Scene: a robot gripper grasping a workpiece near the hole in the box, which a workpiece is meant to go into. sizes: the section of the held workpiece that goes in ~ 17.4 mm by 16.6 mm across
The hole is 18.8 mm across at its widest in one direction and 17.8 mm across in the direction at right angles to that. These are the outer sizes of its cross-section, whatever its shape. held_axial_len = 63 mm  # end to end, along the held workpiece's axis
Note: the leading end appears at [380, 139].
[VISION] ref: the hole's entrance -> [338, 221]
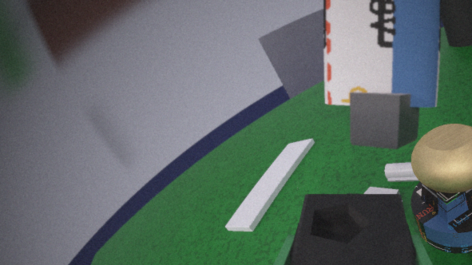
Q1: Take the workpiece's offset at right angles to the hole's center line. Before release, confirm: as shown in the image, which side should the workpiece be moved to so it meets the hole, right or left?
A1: Left

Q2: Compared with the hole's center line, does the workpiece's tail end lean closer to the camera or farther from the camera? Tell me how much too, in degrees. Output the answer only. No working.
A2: farther, 9°

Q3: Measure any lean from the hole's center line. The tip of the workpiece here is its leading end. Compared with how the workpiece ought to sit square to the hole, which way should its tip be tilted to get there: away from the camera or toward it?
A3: Away from the camera

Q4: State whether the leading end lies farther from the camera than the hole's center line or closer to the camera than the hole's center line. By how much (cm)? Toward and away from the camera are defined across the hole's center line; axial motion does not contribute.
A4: closer, 0.16 cm

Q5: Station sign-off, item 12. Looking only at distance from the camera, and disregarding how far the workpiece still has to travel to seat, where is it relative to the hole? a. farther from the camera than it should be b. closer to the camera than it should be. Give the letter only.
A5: b
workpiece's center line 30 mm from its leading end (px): [383, 16]
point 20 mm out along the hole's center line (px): [335, 164]
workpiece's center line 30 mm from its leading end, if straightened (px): [385, 14]
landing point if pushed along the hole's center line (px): [375, 225]
